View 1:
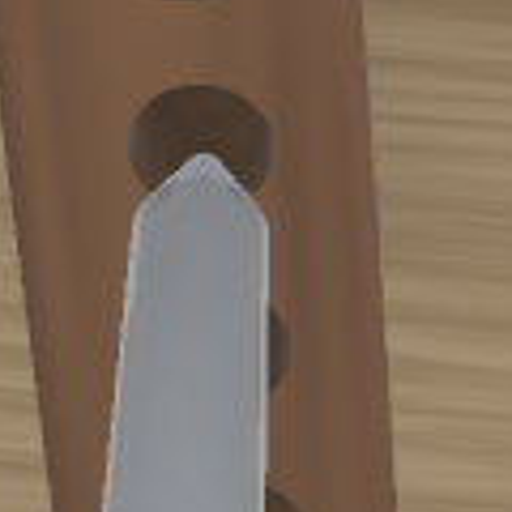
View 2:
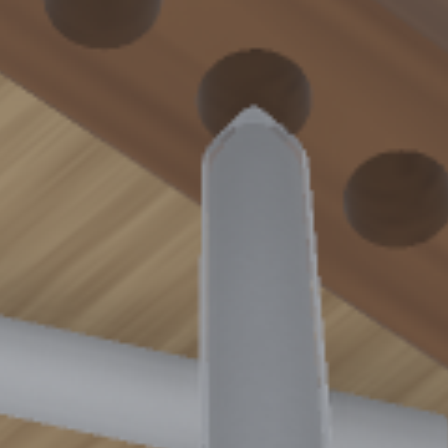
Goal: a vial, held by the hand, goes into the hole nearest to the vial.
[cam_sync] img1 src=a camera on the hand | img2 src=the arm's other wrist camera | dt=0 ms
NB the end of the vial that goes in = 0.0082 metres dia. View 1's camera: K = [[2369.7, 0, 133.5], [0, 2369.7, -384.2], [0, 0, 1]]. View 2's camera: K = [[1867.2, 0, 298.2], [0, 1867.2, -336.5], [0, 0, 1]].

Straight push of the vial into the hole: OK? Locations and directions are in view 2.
Yes. It's lined up and straight, so guide it straight in.
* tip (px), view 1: (204, 167)
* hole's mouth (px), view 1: (200, 148)
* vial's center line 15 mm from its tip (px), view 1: (195, 314)
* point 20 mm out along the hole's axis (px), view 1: (188, 345)
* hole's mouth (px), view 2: (254, 100)
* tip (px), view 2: (253, 118)
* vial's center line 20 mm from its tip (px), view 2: (259, 270)
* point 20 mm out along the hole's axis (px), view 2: (260, 248)
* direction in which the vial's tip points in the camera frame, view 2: [-0.04, -0.31, 0.95]
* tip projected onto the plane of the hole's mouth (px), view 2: (252, 103)
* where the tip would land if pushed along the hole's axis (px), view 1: (205, 147)
